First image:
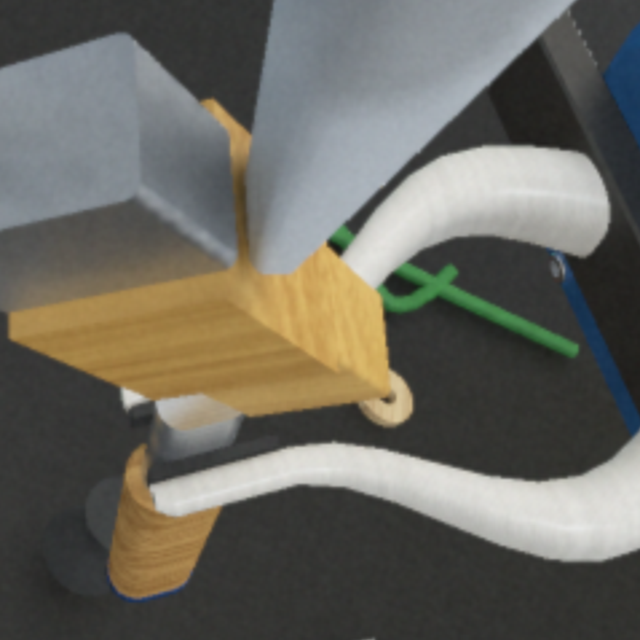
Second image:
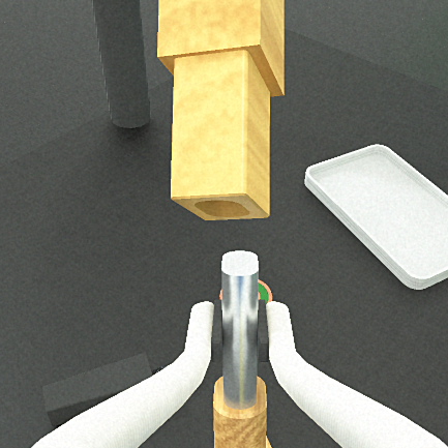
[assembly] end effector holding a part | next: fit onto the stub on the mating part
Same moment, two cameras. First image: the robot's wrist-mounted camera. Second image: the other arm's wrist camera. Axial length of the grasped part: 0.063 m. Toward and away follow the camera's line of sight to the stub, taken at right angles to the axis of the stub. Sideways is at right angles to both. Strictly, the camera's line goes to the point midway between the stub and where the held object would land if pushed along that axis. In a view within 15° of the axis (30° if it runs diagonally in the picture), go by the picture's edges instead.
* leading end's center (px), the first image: (312, 355)
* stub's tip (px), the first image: (203, 398)
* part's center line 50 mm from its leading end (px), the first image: (91, 208)
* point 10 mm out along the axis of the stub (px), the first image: (213, 366)
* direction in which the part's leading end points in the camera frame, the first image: [0.48, 0.24, 0.84]
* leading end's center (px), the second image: (222, 209)
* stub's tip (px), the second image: (240, 262)
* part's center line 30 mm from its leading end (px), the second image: (225, 26)
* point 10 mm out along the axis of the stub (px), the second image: (240, 209)
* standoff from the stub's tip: 13.3 mm
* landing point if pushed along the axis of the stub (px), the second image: (223, 286)
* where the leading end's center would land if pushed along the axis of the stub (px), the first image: (290, 399)

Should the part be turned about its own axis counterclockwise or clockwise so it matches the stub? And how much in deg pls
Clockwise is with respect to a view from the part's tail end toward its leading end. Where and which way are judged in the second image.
counterclockwise, 15.2°

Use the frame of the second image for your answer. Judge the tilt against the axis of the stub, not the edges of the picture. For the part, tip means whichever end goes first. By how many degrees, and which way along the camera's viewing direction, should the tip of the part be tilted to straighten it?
31.0° away from the camera

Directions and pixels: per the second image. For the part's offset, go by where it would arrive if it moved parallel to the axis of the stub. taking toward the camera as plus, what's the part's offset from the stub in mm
+9.8 mm

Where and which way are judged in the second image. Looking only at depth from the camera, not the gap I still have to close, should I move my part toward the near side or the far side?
Toward the far side.

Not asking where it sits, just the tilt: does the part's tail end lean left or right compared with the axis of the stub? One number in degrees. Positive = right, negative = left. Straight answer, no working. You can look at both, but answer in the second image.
1.1
